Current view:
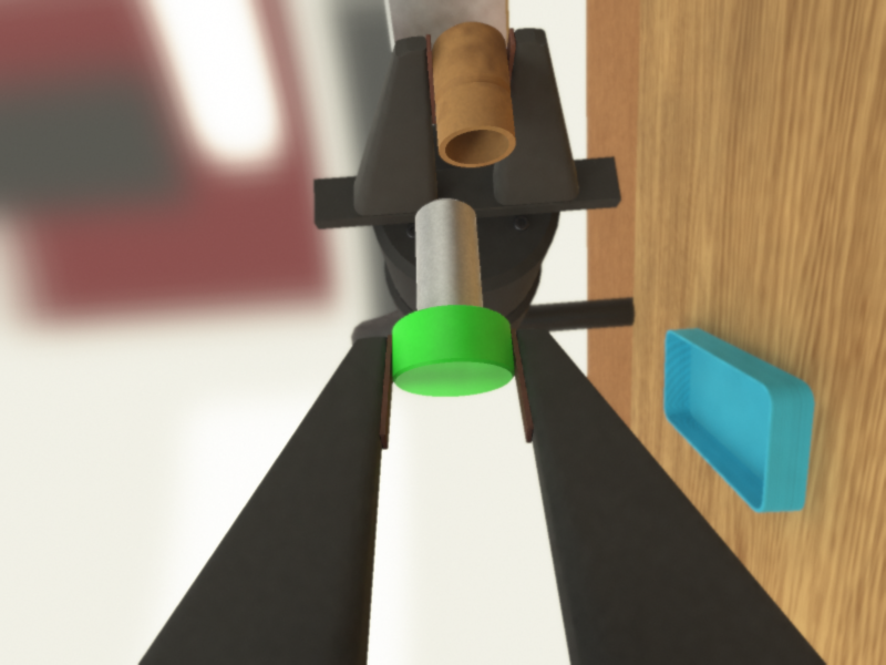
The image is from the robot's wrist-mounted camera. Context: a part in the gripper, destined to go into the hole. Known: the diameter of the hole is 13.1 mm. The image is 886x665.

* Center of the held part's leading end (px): (445, 212)
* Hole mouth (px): (477, 148)
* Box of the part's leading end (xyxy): [422, 198, 467, 225]
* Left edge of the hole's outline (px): (445, 151)
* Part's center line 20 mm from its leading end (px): (449, 298)
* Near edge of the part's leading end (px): (443, 198)
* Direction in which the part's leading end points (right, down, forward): [-0.04, -0.92, 0.39]
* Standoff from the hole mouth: 11.4 mm
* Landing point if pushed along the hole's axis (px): (441, 162)
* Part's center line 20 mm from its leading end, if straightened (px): (452, 305)
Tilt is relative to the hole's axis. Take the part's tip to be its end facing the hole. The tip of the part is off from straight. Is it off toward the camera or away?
away
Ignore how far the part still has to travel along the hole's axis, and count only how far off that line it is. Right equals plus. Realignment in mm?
7.6 mm
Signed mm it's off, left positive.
7.6 mm
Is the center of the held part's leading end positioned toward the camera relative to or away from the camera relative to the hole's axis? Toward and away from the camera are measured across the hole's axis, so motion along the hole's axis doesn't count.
Away
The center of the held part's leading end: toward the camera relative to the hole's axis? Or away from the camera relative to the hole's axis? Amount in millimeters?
4.3 mm away
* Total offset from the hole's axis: 8.7 mm
